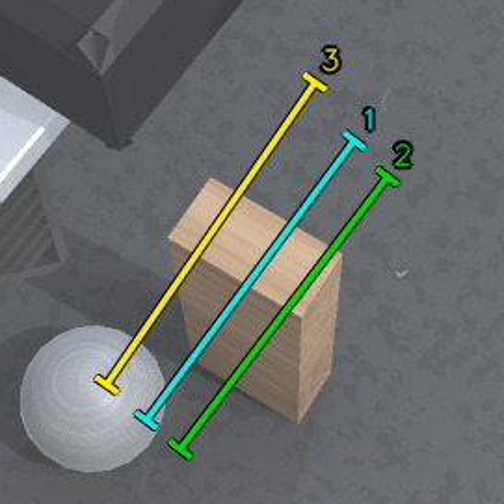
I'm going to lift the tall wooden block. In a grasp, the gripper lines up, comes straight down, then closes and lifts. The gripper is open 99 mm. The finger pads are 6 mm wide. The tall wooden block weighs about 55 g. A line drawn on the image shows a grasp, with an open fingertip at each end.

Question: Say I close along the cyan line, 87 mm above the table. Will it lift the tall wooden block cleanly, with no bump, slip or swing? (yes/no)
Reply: yes
